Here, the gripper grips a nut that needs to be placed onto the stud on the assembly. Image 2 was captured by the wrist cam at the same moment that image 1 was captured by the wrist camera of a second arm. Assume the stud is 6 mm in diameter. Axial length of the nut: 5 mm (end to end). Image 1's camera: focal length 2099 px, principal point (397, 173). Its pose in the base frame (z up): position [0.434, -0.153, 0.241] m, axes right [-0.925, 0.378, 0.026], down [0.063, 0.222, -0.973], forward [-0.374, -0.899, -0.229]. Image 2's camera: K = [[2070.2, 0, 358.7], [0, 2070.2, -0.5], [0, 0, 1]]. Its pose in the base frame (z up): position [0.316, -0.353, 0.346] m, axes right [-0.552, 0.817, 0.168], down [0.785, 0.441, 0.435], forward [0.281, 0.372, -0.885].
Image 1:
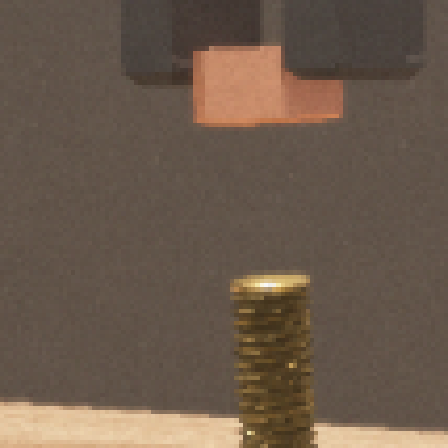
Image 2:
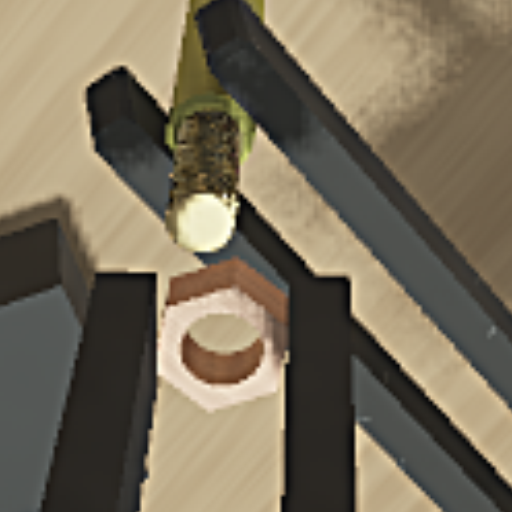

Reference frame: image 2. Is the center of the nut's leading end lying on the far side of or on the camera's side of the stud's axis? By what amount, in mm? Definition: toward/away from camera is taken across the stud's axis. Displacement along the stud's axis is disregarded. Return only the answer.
2 mm to the far side
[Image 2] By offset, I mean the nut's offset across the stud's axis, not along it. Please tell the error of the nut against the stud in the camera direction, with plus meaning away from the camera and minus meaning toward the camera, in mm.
+2 mm
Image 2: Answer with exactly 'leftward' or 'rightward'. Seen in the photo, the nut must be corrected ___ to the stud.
leftward
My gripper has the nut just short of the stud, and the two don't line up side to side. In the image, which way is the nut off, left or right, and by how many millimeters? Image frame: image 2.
Right, 3 mm
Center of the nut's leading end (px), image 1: (268, 120)
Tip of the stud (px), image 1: (270, 279)
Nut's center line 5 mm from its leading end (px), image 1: (265, 48)
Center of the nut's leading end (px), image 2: (224, 317)
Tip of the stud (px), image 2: (200, 223)
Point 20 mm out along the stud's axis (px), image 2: (185, 343)
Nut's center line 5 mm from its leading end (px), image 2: (221, 349)
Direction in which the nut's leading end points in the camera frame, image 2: [-0.02, -0.35, 0.94]
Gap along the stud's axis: 11 mm
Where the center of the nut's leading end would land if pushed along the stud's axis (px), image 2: (230, 250)
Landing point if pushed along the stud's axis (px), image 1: (276, 284)
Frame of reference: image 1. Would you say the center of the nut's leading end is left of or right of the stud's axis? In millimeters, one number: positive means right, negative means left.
0
